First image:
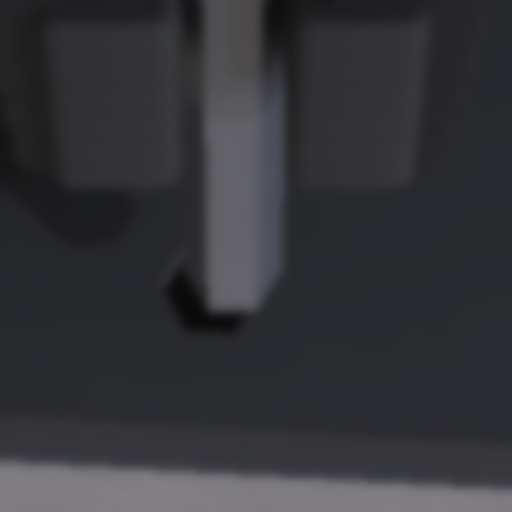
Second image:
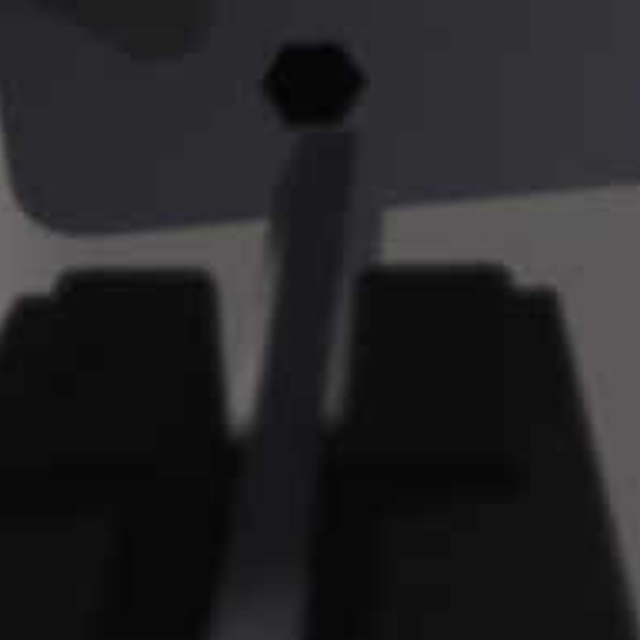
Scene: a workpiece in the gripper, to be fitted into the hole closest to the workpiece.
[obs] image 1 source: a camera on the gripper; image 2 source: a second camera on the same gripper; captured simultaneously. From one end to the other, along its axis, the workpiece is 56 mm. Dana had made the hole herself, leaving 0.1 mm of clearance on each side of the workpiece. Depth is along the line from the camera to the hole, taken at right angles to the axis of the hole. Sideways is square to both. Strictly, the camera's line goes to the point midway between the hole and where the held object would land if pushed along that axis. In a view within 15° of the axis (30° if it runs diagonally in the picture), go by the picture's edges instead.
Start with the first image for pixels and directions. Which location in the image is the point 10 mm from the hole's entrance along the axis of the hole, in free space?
(232, 248)
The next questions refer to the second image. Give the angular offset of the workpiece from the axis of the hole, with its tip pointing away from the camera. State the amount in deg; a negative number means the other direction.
12
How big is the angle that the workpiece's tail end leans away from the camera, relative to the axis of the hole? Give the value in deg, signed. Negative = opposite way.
-12
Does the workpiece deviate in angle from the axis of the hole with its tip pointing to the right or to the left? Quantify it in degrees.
8 degrees right
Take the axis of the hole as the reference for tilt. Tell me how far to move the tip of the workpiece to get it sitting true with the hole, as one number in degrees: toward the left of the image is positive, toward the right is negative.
8°
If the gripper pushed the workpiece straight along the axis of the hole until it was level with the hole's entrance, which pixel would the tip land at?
(317, 101)
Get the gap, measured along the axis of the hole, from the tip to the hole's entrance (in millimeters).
8.2
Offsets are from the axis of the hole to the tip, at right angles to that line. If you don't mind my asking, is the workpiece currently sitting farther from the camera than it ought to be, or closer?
farther
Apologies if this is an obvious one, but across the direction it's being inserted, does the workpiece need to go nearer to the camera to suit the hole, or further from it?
nearer
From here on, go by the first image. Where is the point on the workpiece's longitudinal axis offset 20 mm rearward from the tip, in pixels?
(232, 127)
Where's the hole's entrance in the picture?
(209, 290)
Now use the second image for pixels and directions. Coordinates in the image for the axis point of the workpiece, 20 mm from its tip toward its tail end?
(311, 326)
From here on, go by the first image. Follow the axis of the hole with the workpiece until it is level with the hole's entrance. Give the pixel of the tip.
(213, 307)
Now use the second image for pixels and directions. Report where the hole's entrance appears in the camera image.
(311, 84)
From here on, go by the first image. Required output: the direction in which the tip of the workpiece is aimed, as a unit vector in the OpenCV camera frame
[0.00, 0.44, 0.90]
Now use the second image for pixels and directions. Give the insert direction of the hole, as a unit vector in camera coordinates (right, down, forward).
[-0.20, -0.62, 0.76]
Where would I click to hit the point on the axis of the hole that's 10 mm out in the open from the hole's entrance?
(329, 172)
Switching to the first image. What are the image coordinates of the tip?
(232, 274)
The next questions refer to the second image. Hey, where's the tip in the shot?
(333, 172)
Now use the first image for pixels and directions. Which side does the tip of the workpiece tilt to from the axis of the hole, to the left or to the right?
Right
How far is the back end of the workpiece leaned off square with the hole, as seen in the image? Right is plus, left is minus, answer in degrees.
-13°
